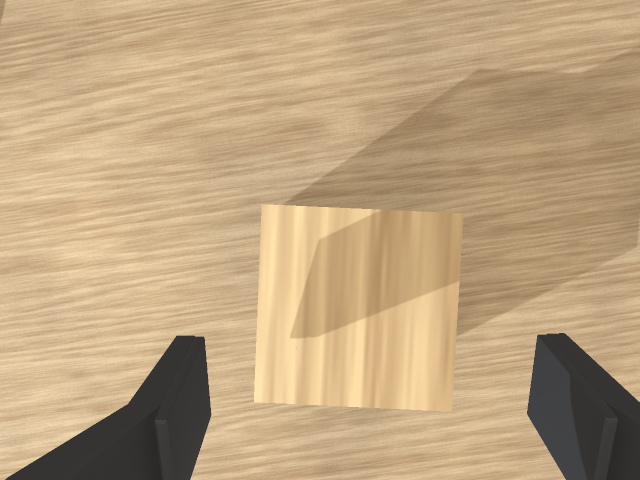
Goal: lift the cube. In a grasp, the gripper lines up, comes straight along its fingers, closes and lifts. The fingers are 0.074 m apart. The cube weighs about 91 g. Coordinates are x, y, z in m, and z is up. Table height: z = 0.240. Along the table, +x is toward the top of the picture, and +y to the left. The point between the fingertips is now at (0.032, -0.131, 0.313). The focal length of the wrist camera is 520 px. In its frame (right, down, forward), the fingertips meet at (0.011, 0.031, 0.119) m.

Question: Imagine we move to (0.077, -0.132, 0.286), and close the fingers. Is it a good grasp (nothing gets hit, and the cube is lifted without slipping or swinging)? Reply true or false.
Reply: true

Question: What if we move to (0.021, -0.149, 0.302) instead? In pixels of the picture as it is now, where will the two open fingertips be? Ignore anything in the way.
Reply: (289, 406) and (584, 405)

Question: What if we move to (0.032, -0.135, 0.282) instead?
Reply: (246, 342) and (503, 341)

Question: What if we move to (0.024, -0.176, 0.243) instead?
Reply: (372, 336) and (576, 335)

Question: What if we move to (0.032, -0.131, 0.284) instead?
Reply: (231, 344) and (490, 343)

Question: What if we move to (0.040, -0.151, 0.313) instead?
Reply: (292, 342) and (616, 340)

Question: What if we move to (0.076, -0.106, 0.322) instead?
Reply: (79, 182) and (432, 179)

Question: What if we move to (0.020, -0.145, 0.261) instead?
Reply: (284, 362) and (508, 361)

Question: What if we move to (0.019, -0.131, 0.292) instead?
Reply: (226, 399) and (499, 398)
